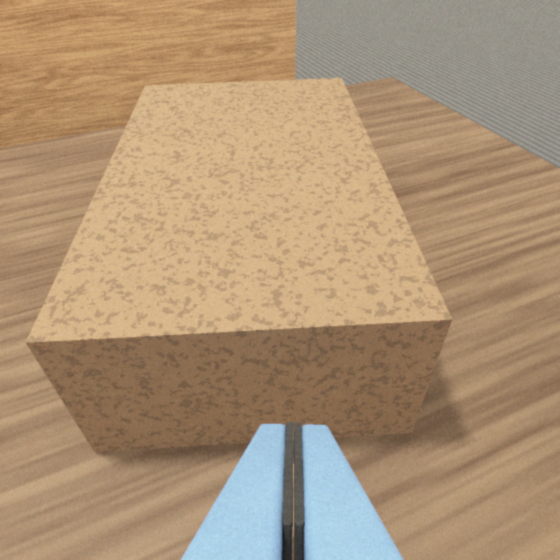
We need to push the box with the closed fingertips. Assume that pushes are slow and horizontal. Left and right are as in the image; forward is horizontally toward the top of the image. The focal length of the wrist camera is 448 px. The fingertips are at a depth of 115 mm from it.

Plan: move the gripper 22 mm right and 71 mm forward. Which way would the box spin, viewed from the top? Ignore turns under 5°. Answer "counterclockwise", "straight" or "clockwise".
counterclockwise
